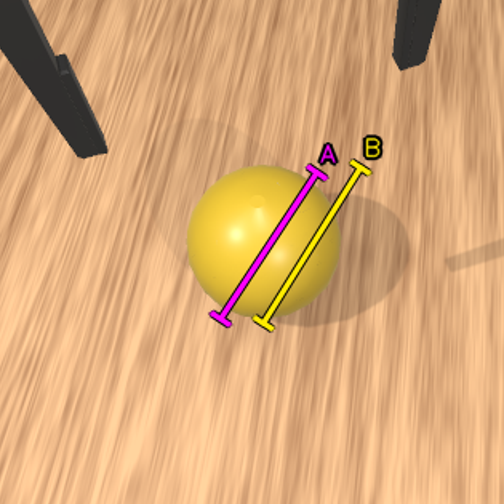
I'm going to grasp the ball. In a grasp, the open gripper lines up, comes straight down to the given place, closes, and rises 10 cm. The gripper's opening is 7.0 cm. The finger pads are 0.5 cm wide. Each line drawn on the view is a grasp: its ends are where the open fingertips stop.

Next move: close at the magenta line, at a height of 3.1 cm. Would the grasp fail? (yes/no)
no
